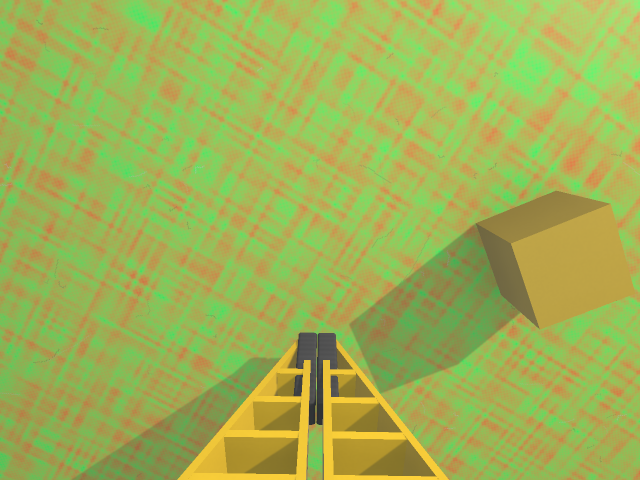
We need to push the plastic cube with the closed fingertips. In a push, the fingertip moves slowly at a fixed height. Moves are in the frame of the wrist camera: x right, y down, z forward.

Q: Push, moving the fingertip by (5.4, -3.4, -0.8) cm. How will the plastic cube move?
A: It slides, and turns clockwise by about 25° (seen from above).

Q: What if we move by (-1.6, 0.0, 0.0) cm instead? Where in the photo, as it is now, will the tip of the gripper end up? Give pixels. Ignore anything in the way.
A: (266, 342)

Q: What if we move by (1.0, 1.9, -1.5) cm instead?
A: (351, 424)

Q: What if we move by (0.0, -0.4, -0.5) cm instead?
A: (317, 335)
